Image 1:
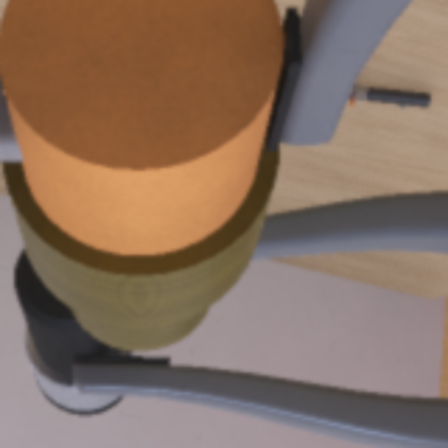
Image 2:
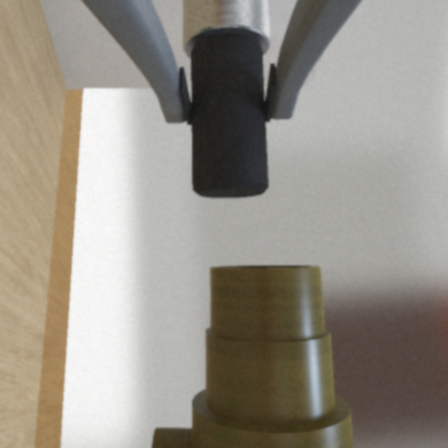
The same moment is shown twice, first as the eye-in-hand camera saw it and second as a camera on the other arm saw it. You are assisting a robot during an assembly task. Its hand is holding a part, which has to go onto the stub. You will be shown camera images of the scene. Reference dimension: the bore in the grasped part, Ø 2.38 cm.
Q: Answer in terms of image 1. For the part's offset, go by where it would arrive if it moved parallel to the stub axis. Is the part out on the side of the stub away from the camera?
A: No
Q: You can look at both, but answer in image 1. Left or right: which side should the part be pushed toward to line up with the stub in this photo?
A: left
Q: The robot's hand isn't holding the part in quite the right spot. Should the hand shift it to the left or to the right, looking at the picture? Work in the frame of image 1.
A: It should shift it to the left.
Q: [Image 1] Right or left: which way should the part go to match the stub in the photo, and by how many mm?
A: Left, 14.3 mm
